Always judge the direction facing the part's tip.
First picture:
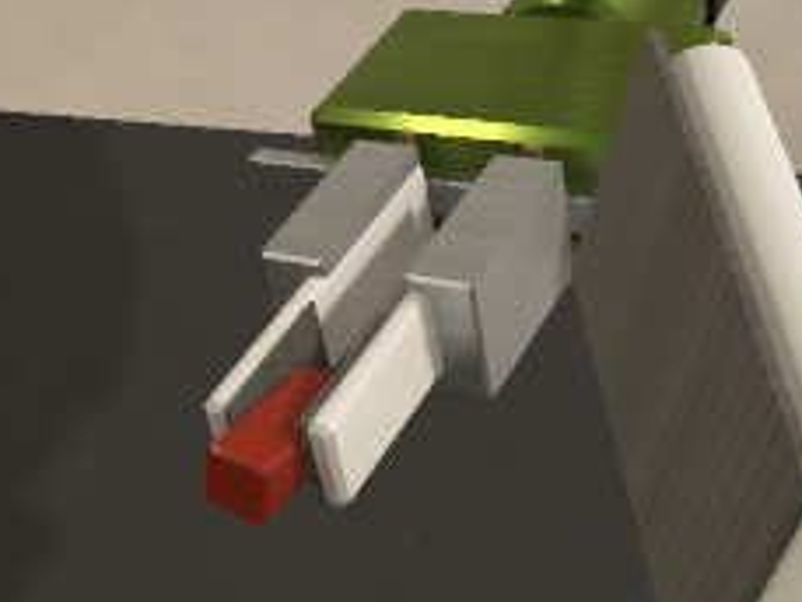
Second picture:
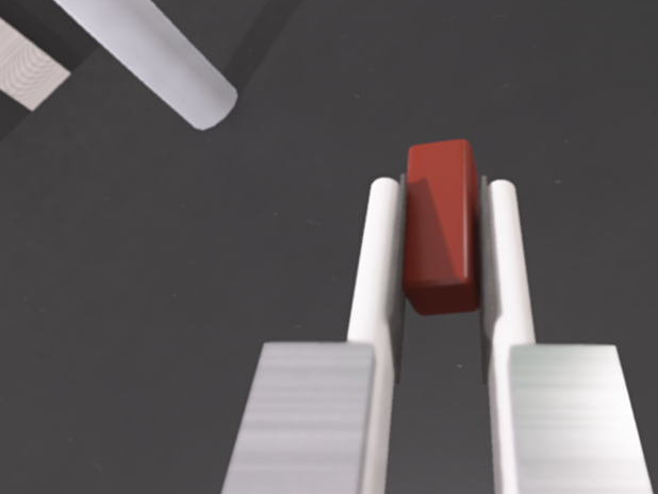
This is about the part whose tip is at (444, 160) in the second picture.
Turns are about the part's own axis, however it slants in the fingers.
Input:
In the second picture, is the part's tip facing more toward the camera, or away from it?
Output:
Away

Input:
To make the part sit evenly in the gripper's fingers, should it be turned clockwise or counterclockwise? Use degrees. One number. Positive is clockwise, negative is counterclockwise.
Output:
-12.4
